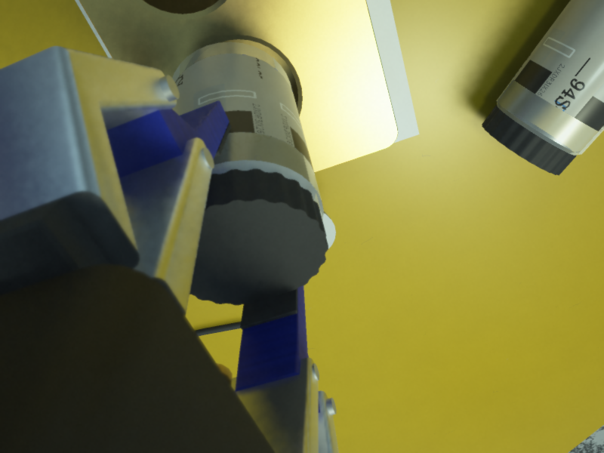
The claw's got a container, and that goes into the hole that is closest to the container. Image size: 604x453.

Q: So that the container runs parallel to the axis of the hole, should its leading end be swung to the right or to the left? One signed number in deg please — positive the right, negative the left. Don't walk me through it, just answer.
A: +10

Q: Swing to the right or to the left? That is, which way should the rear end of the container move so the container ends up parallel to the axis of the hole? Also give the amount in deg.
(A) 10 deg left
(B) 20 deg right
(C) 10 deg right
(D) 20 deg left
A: A

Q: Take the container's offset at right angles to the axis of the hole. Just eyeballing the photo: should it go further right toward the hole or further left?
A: It should go further right.

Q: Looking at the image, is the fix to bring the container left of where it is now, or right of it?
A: The fix is to bring it right.

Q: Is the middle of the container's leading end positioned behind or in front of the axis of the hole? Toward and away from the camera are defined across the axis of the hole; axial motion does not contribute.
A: in front

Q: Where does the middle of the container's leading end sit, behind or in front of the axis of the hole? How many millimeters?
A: in front, 6.1 mm

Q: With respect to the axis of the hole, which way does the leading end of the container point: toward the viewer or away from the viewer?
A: toward
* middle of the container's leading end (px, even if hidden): [231, 98]
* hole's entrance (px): [242, 99]
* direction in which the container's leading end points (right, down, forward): [-0.16, -0.73, 0.67]
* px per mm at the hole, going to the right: 2.2
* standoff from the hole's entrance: 20.7 mm
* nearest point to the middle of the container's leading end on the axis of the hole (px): [239, 115]
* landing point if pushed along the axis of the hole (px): [235, 83]
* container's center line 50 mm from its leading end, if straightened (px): [219, 149]
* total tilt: 15 deg
